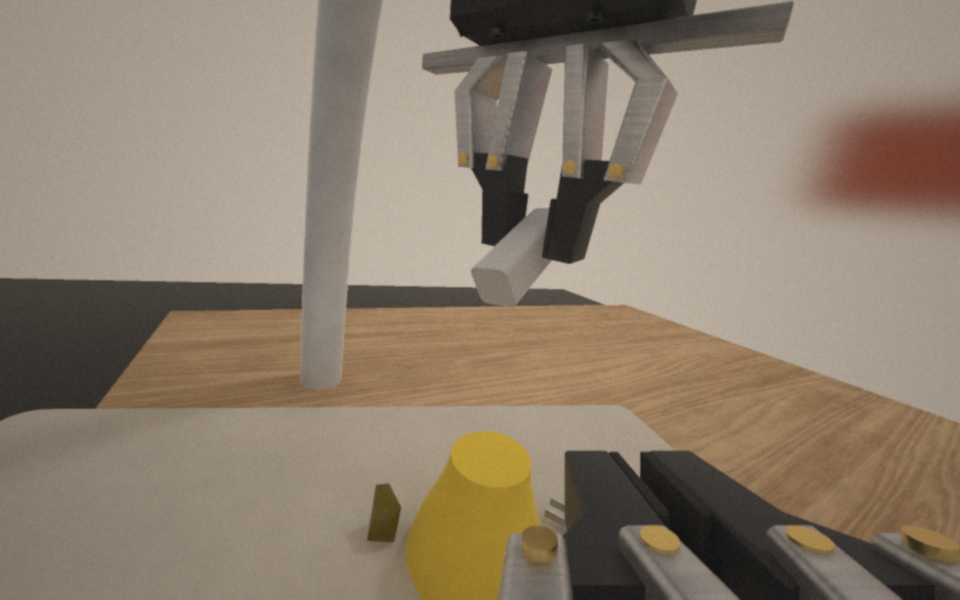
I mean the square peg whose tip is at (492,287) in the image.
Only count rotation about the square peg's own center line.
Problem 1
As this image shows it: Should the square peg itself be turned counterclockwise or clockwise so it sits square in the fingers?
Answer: Clockwise

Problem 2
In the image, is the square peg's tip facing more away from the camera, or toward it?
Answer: Toward
